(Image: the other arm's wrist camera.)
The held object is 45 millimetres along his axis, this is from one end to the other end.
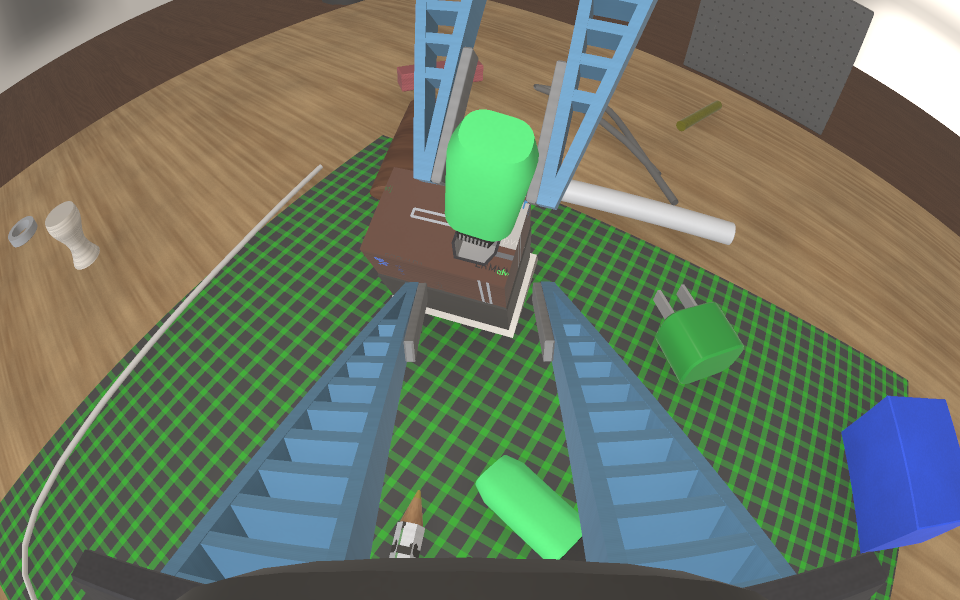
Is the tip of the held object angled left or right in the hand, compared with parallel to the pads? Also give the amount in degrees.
left, 12 deg

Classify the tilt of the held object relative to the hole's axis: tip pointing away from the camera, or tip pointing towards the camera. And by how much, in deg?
away, 5 deg

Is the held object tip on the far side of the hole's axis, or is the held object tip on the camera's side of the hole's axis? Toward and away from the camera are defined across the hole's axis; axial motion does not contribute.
camera's side

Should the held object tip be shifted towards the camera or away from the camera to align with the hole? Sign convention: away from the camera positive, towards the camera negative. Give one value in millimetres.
+3

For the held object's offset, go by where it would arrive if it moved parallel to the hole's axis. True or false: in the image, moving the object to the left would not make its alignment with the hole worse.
True

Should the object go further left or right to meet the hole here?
left

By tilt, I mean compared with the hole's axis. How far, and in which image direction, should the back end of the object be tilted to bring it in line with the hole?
8° to the left

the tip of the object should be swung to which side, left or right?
right

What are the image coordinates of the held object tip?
(478,228)

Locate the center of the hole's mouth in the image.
(475,244)

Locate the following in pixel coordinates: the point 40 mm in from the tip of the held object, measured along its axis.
(493,150)

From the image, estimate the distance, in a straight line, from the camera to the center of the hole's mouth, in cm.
14.7 cm

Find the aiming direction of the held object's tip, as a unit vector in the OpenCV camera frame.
[-0.08, 0.24, 0.97]

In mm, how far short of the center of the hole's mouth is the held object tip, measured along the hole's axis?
17 mm

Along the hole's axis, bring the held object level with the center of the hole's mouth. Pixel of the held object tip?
(482,252)

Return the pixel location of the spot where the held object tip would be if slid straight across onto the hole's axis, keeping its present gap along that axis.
(469,220)
